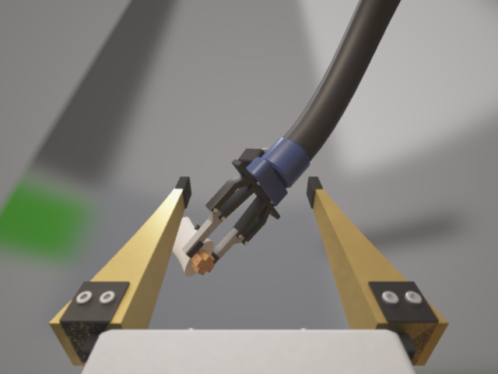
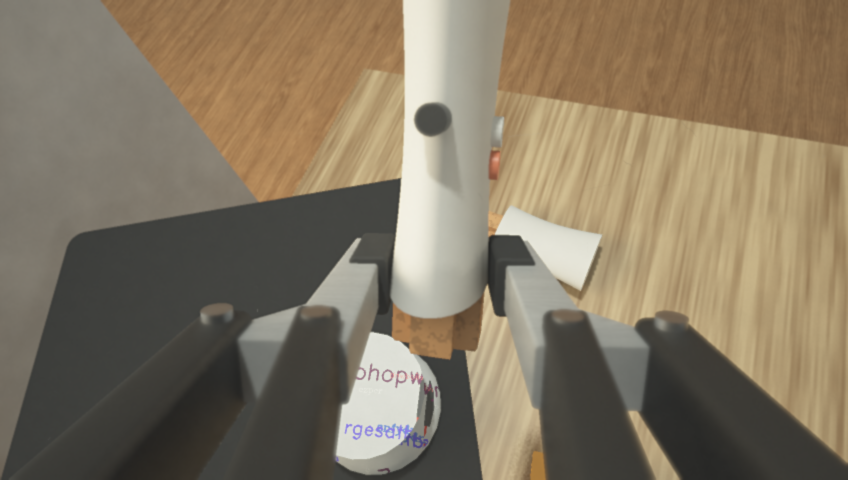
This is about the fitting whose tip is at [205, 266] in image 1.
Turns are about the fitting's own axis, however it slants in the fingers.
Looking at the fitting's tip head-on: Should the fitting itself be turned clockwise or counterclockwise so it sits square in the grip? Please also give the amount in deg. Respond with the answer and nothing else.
9° clockwise

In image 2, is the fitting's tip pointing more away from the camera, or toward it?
away

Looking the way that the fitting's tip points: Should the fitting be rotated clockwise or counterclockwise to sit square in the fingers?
counterclockwise
